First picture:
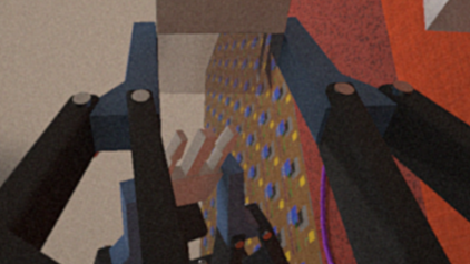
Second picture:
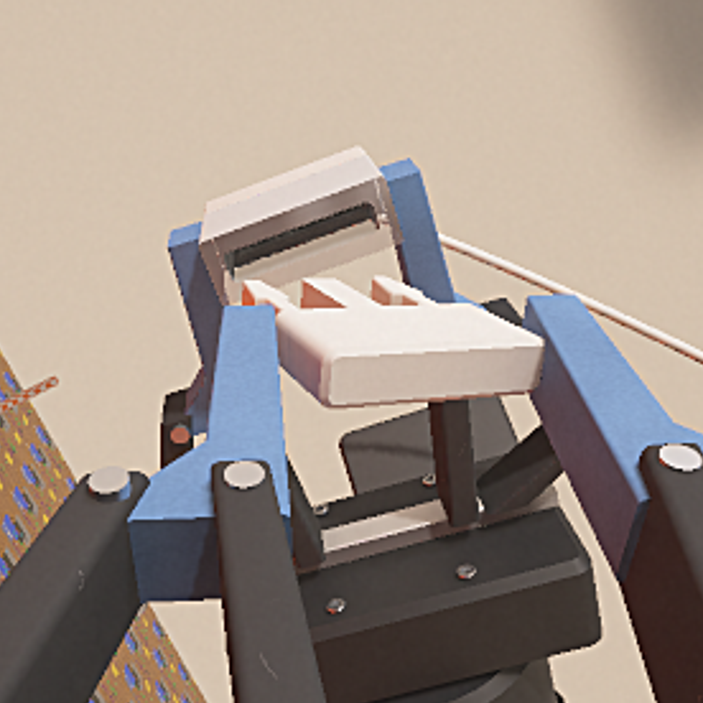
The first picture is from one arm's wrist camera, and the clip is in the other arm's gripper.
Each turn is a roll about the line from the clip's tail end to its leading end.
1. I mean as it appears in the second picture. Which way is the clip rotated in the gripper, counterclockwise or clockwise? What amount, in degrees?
Clockwise, 5°
